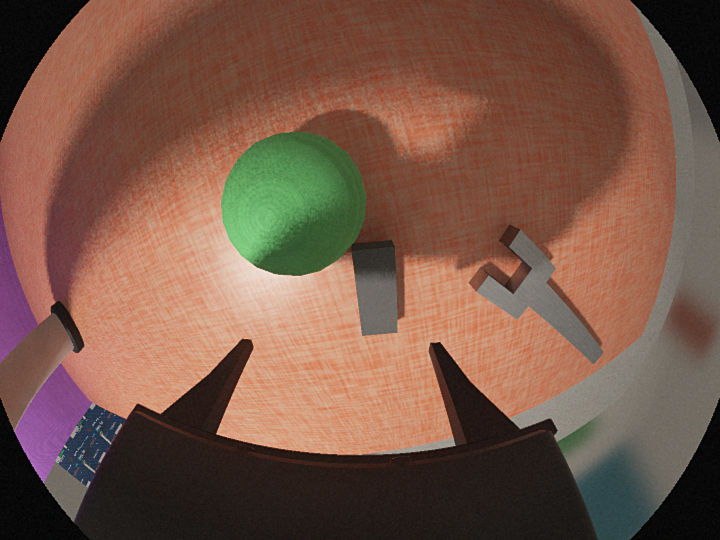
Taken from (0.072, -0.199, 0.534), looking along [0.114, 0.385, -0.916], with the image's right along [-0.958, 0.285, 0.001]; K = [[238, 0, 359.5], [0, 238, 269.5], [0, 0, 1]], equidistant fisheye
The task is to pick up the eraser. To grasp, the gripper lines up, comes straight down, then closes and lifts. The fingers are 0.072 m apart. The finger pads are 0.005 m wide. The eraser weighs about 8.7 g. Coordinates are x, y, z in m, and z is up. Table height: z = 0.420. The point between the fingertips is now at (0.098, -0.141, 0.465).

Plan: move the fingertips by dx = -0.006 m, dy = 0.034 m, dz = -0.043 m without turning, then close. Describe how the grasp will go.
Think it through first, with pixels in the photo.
Open fingertips: (313, 337) and (429, 336)
Their height above the table: 0.003 m
Way in: clear.
Between the pads: nothing. They close 0.006 m to the side of it.
Answer: The fingers miss it, and close on air.

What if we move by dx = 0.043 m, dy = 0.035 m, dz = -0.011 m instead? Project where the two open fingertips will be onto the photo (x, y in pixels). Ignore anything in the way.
(233, 383) and (353, 395)

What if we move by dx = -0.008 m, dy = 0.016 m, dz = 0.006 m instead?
(283, 377) and (454, 375)

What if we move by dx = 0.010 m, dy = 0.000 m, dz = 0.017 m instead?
(218, 374) and (411, 386)
